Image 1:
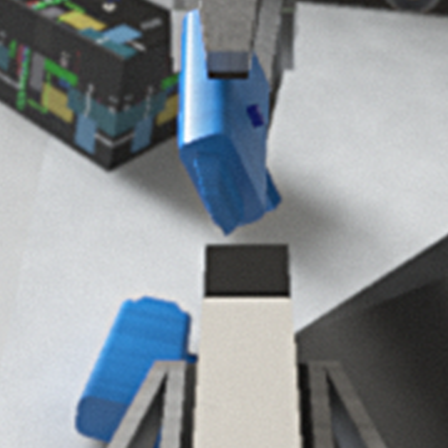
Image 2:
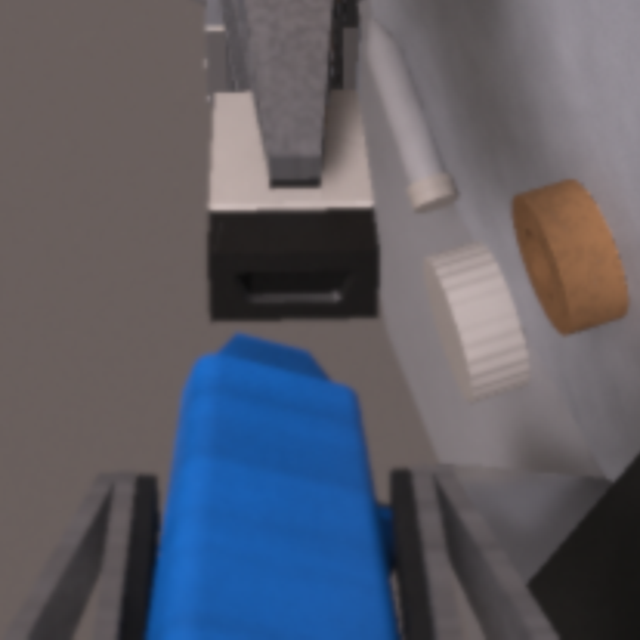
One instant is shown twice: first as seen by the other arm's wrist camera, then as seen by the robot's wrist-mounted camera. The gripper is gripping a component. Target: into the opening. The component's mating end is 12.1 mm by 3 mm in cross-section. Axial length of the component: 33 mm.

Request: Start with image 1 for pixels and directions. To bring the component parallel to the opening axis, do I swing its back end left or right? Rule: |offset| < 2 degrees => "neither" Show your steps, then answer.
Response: Tip at (221, 214)
20 mm back along its center line: (224, 109)
If it were straight, that would be at (224, 109)
The difference has a component of 0.0 px left
At about 6.57 px/mm, that's 0.0 / 6.57 = 0.0 mm
Its back end leans asin(0.0 / 20) = 0° that way
Final answer: neither

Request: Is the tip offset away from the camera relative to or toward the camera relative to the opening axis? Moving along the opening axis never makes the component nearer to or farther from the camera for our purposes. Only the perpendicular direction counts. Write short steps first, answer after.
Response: Image 1: tip at (221, 214), opening at (246, 302)
Image 2: tip at (270, 348), opening at (294, 286)
Let g be the gap along the axis, d the offset away from image 1's camera, and s the offset to the right in image 1
s ≈ -3.4 mm
In image 1 it looks 10.0 mm out along the axis: 0.78 g - 0.63 d - 0.01 s = 10.0
In image 2 it looks -2.7 mm across the axis (right is positive): 1.0 d - 0.01 s = -2.7
Solving: g = 10.6 mm, d = -2.7 mm
Final answer: Toward

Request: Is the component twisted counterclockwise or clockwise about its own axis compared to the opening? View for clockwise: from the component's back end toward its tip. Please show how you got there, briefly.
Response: Across its tip, its midline runs from (214, 216) to (228, 212)
Matched to the opening, that would run from (214, 214) to (228, 214)
So it's rolled about 21° clockwise
Final answer: Clockwise
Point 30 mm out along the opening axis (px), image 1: (246, 126)
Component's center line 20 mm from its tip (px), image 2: (273, 558)
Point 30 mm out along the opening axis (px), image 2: (307, 575)
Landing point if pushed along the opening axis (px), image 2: (268, 264)
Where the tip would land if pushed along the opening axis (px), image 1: (218, 286)

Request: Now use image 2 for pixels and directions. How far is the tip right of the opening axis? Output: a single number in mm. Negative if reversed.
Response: -2.7

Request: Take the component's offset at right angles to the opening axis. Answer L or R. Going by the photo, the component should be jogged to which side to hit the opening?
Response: R
